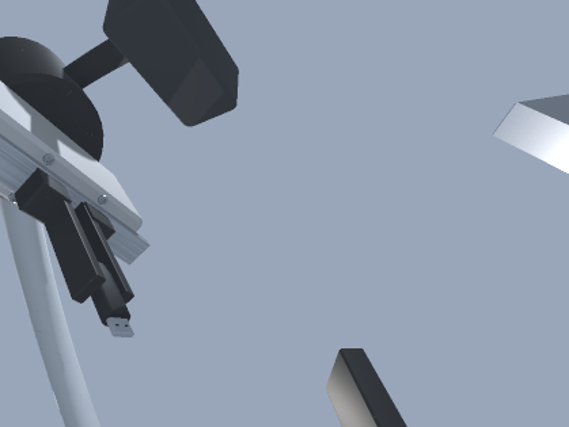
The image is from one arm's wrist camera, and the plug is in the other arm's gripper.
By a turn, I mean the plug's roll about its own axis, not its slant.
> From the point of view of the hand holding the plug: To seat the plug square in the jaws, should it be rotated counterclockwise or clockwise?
Counterclockwise
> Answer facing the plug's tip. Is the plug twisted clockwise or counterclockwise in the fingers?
Counterclockwise
